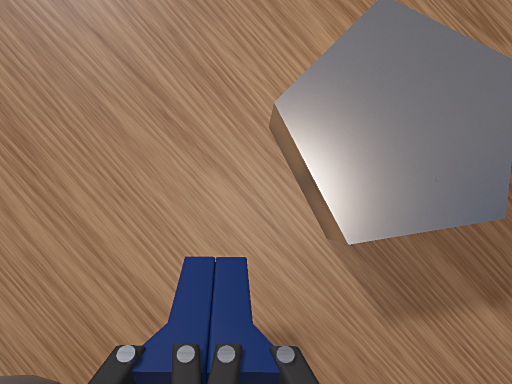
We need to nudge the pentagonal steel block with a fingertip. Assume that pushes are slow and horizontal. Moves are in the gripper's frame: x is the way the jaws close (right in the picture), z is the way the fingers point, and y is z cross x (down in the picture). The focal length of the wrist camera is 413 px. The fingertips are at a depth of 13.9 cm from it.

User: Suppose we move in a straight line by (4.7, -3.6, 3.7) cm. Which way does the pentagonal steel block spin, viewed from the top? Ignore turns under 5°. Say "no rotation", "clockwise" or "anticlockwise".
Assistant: clockwise

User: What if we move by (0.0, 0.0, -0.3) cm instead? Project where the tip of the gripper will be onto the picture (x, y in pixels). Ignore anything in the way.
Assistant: (216, 282)

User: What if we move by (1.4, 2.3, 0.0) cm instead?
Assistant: (257, 313)

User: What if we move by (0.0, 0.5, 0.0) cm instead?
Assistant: (217, 284)
